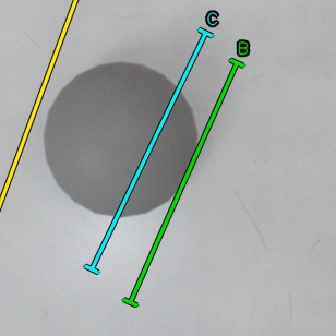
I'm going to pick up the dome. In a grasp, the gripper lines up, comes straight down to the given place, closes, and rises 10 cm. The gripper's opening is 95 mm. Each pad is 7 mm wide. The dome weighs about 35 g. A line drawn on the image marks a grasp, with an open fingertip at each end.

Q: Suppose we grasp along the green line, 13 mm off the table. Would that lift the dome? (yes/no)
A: no
